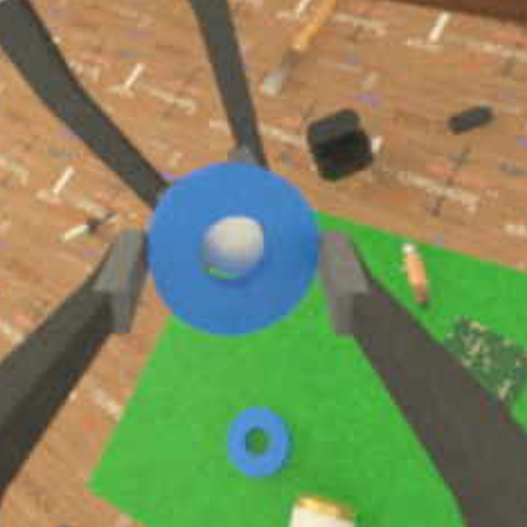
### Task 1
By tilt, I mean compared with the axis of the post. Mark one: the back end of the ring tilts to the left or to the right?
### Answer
right
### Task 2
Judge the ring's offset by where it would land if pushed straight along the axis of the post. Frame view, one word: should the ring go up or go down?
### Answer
down
